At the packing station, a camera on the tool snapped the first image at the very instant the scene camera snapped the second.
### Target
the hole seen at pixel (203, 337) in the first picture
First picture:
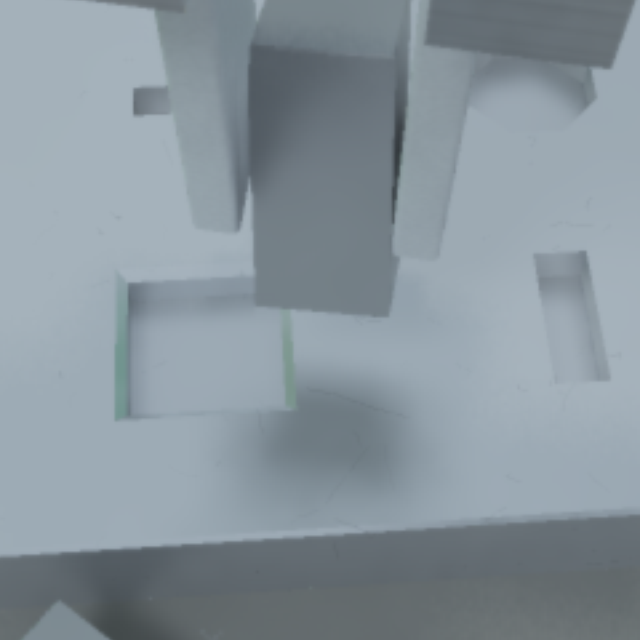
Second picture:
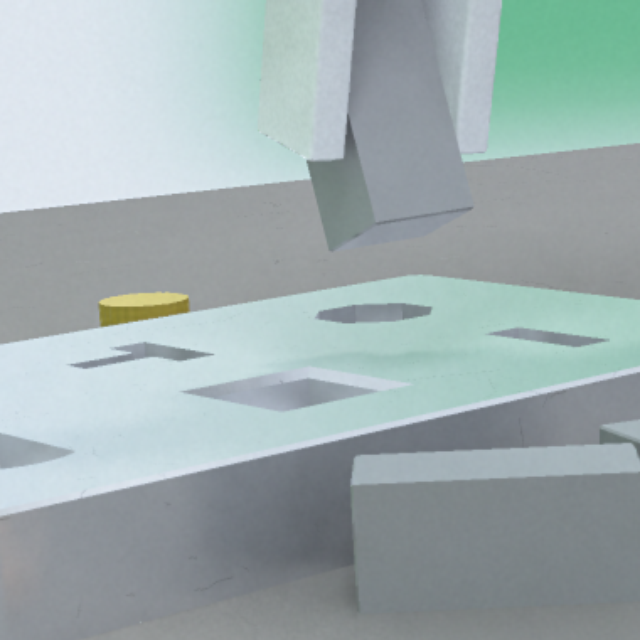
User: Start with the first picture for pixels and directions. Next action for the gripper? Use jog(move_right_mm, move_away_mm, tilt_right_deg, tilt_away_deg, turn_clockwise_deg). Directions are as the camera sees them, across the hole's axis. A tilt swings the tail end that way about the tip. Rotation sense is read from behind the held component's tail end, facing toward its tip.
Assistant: jog(-17.9, 5.4, -2, -20, -12)

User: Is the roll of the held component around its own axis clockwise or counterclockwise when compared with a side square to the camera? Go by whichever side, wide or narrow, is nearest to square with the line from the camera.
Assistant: Clockwise
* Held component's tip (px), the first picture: (331, 274)
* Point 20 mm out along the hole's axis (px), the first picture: (193, 259)
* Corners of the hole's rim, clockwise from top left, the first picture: (126, 277), (278, 268), (285, 400), (125, 410)
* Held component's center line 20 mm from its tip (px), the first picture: (331, 143)
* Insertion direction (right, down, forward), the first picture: [-0.01, 0.57, 0.82]
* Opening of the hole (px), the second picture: (296, 388)
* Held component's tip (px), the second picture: (401, 230)
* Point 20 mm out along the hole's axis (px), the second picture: (288, 256)
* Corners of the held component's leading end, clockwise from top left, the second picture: (329, 252), (376, 224), (474, 208), (424, 236)
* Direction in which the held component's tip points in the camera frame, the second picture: [0.25, 0.97, -0.07]
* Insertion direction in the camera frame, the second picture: [0.04, 0.98, 0.21]
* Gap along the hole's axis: 22 mm
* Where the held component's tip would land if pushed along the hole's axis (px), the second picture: (408, 373)
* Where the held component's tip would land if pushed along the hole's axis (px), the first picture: (332, 359)
